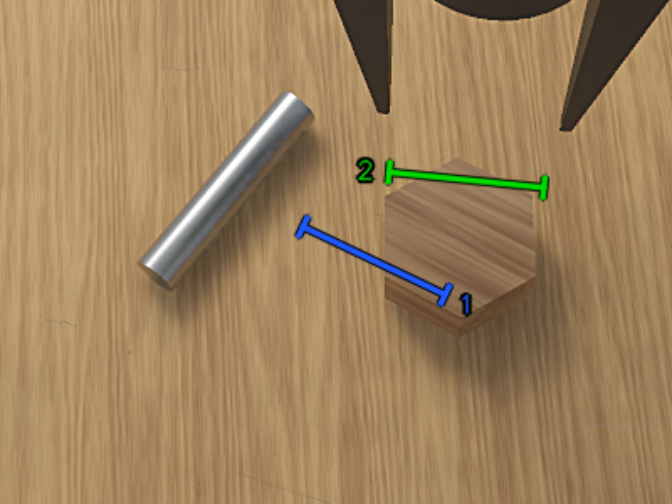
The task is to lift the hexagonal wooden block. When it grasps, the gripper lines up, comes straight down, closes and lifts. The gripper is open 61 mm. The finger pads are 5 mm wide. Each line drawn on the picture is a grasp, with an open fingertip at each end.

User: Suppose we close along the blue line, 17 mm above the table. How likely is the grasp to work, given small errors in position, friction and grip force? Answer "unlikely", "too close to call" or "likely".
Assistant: unlikely
